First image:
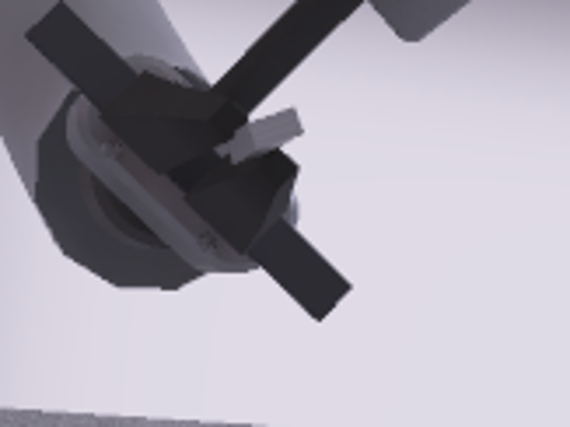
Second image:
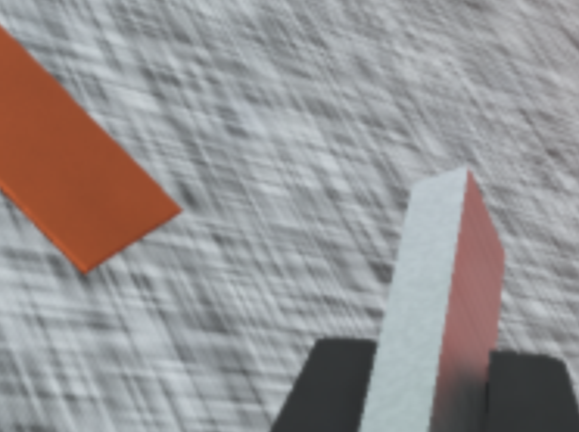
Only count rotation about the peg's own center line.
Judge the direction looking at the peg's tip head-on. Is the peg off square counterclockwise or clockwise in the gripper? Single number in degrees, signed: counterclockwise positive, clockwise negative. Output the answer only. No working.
-25

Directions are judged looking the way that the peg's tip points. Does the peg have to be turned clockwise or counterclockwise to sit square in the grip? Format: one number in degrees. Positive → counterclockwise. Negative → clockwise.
-25

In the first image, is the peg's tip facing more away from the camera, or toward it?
Toward

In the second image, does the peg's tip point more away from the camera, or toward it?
Away
